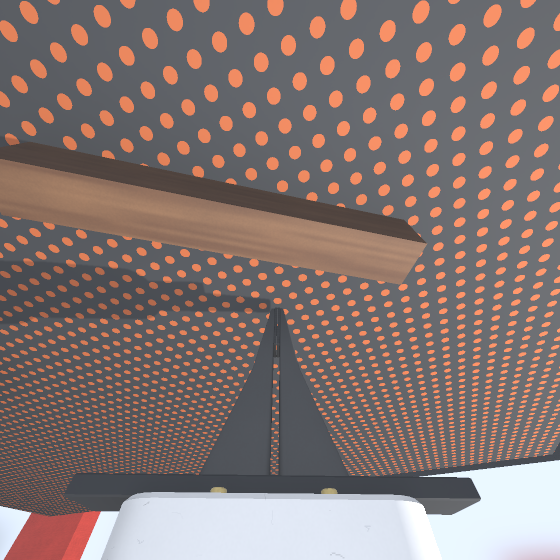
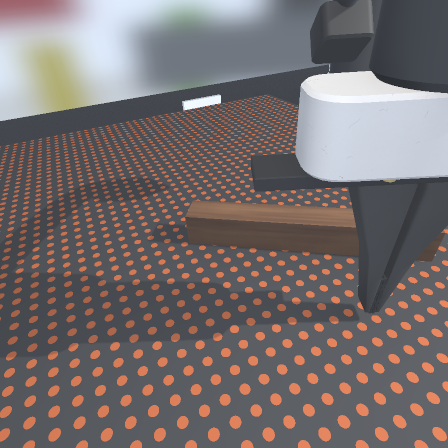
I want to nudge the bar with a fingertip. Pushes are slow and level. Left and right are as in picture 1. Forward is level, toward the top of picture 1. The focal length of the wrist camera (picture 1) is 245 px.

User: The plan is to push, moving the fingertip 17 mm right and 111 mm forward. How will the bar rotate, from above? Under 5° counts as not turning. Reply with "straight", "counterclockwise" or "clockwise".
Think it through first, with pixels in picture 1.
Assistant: The push goes from (277, 314) to (321, 93).
In picture 1, it goes mostly up.
The center of mass is at (227, 217). Projected to the push's height, it's at (229, 212).
The push's line passes right of the center of mass.
Pushing up, right of the center of mass, turns it counterclockwise.
Answer: counterclockwise
